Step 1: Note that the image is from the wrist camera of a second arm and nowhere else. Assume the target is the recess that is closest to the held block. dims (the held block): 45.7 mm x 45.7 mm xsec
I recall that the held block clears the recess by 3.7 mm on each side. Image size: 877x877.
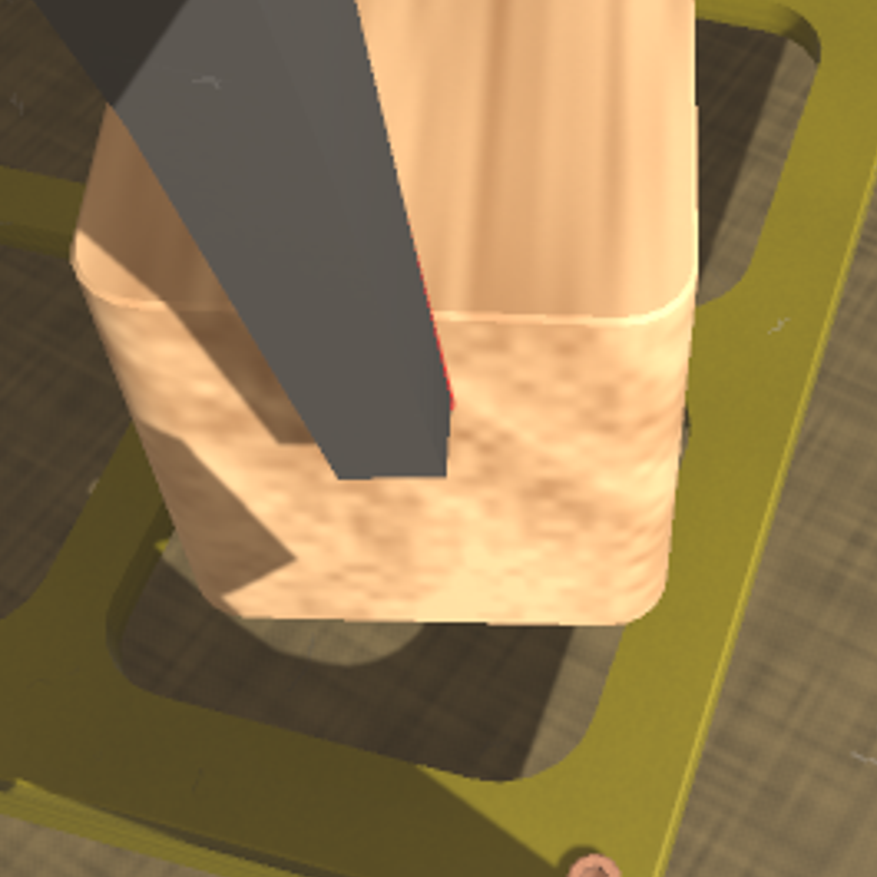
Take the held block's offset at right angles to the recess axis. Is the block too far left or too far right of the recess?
right
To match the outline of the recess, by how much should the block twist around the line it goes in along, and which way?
Clockwise, 16.6°.
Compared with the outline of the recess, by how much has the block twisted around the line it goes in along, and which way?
Anticlockwise, 16.6°.
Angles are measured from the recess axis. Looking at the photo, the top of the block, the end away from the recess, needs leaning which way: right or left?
left
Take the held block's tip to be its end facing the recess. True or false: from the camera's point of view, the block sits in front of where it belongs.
False
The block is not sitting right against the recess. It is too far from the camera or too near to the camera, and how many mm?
Too far from the camera, by 2.2 mm.
